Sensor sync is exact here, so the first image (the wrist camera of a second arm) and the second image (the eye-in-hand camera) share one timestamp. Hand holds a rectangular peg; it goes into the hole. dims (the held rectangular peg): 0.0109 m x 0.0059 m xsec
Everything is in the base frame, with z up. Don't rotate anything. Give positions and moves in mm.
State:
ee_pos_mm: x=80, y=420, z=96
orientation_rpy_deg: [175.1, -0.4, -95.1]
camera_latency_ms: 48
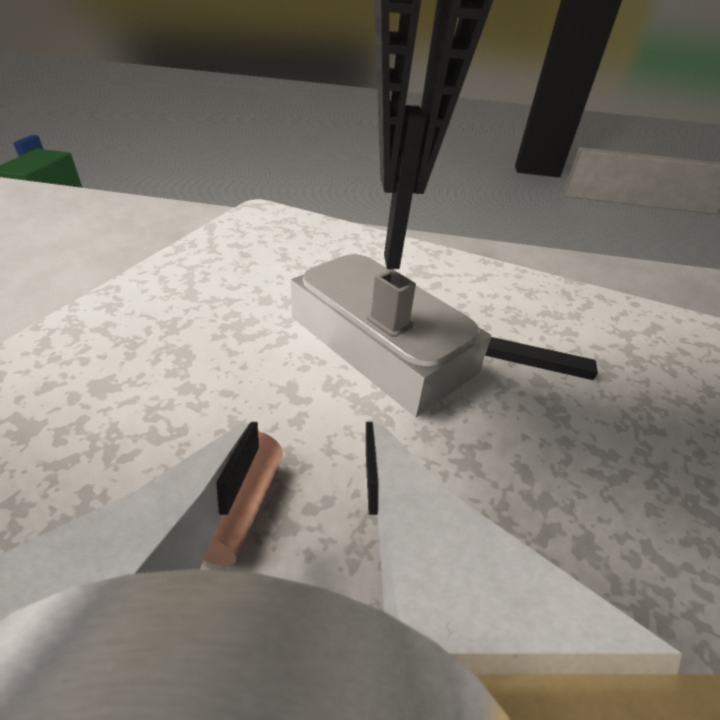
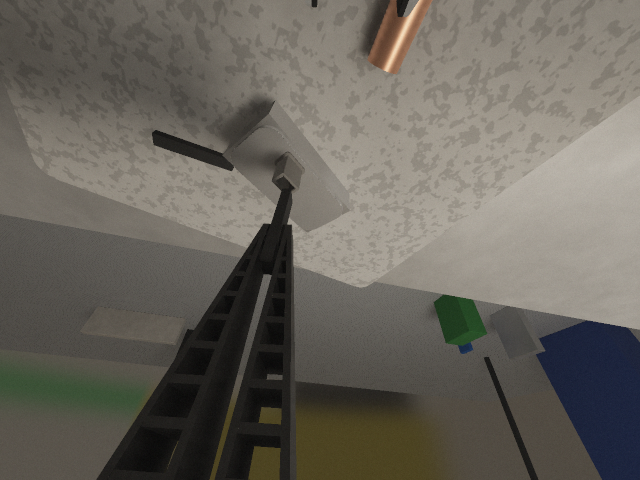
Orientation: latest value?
[175.1, -0.4, -95.1]
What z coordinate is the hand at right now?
96 mm
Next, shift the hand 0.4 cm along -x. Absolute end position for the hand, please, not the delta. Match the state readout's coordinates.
x=76, y=420, z=96
